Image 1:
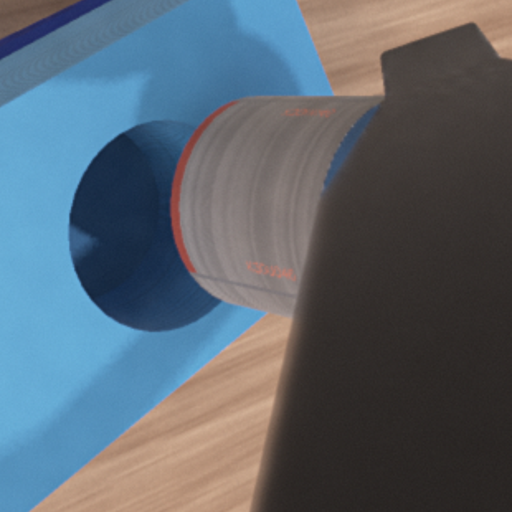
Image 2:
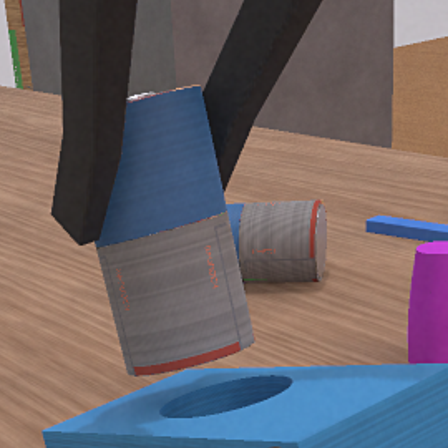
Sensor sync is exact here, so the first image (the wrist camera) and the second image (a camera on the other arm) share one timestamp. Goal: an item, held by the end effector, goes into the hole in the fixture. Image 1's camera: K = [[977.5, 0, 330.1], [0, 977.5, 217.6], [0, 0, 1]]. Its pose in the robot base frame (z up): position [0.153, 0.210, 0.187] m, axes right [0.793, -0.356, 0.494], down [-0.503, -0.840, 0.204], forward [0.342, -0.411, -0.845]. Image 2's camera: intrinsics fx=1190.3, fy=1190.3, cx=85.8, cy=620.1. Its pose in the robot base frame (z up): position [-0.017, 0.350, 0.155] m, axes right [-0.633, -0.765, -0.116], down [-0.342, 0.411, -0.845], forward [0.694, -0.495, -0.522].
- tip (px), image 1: (257, 201)
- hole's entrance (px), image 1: (167, 226)
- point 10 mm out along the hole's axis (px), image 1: (202, 233)
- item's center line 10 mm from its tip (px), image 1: (299, 206)
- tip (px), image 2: (190, 358)
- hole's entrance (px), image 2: (225, 396)
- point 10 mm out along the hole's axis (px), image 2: (216, 356)
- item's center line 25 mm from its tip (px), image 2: (167, 258)
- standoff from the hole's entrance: 9 mm
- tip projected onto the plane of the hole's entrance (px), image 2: (199, 394)
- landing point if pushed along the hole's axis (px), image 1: (223, 197)

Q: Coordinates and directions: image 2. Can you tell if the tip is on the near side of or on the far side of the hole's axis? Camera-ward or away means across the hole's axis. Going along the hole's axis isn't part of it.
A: far side

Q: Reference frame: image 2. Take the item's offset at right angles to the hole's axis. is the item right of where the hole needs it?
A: no

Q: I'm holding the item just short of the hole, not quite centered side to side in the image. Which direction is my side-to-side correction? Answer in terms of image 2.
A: Rightward.

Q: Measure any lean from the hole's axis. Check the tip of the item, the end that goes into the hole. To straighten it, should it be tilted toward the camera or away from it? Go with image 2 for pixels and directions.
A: Away from it
